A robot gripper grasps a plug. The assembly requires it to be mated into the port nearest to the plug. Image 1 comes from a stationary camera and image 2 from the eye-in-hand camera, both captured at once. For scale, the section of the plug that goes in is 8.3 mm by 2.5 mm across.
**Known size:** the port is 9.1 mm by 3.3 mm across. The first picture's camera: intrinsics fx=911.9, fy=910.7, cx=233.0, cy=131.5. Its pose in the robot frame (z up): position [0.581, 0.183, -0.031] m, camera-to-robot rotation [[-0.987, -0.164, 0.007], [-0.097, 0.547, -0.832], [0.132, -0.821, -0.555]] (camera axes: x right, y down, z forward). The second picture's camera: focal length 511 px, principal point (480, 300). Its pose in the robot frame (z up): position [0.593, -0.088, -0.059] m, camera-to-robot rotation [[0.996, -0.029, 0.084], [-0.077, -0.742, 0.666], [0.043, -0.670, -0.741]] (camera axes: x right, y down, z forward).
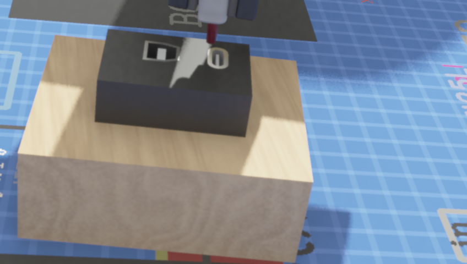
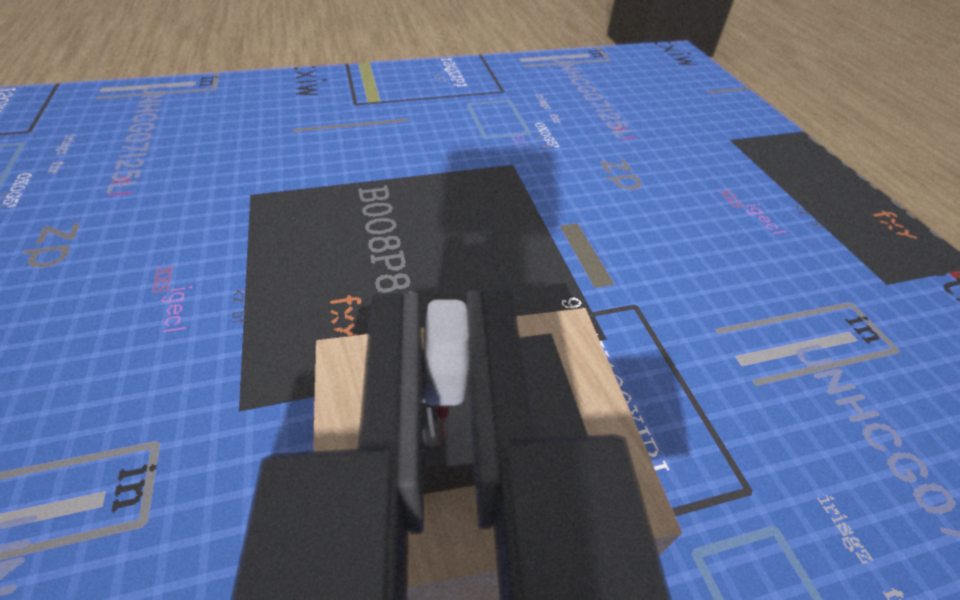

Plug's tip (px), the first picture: (211, 37)
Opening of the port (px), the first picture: (217, 58)
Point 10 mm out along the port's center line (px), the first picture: (222, 25)
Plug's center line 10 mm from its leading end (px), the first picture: (214, 4)
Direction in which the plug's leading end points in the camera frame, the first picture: [-0.08, 0.82, 0.57]
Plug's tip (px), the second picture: (441, 401)
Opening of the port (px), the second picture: (430, 420)
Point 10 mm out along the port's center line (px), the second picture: (429, 394)
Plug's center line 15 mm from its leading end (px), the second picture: (445, 354)
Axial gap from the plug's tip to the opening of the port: 6.3 mm
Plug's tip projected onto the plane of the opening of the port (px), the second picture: (442, 417)
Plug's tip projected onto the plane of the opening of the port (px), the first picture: (209, 57)

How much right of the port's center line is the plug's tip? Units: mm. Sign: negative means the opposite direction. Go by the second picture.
2.4

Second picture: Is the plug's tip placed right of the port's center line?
Yes

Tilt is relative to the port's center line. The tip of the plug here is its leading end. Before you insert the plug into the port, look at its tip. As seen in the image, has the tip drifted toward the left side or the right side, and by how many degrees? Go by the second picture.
The left side, 3 degrees

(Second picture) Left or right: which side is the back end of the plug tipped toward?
Right

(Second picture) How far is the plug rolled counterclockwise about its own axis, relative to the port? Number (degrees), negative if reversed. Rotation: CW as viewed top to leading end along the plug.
-6

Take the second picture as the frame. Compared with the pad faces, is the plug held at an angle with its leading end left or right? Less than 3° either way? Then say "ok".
Left

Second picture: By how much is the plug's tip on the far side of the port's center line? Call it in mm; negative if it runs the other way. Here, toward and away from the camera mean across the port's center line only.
0.5

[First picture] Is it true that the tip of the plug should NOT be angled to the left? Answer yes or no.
no

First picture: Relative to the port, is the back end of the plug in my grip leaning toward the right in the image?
No
